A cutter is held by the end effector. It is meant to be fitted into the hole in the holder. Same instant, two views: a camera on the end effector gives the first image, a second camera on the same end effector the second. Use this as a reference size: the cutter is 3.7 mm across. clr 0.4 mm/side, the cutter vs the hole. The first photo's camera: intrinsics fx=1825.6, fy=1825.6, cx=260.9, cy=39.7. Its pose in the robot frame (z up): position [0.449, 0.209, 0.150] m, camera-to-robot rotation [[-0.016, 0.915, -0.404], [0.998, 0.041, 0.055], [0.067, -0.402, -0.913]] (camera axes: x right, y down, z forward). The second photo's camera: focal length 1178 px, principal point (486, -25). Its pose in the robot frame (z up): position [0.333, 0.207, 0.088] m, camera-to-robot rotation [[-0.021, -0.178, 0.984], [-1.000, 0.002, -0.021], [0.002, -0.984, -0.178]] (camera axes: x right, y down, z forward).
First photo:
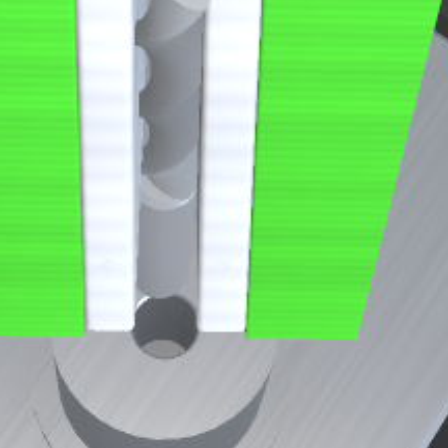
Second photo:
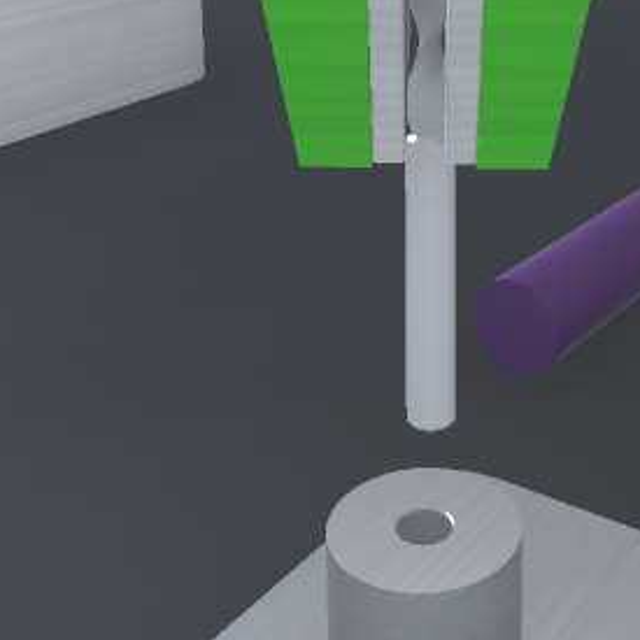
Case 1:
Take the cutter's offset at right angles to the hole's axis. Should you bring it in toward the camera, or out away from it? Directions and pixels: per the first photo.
In toward the camera
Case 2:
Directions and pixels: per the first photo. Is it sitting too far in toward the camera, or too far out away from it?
Too far out away from it
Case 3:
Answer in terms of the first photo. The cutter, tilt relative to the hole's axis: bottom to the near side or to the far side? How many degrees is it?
far side, 4°
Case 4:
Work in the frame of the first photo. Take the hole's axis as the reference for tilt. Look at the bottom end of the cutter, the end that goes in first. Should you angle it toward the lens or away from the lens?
toward
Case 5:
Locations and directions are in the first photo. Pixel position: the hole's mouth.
(165, 324)
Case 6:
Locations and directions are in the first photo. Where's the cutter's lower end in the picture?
(159, 270)
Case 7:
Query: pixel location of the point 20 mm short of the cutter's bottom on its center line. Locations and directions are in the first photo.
(163, 186)
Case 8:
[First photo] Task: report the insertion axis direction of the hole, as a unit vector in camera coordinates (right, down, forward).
[-0.07, 0.40, 0.91]
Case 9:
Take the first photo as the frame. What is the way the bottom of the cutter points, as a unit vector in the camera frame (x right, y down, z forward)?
[-0.06, 0.34, 0.94]
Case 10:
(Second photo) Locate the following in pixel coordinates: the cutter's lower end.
(430, 421)
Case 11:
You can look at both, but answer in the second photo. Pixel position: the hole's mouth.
(424, 525)
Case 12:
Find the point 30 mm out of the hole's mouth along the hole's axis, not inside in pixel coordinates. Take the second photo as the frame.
(421, 162)
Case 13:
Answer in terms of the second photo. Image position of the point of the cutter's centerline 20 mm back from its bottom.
(430, 167)
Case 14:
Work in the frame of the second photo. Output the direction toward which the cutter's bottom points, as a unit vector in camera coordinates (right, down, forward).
[0.00, 0.99, 0.11]
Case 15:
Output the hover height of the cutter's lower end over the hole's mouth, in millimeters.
9.5 mm
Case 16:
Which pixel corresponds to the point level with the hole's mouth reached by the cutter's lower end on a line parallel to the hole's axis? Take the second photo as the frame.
(431, 533)
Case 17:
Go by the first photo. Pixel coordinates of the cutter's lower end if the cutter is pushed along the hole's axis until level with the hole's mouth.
(157, 310)
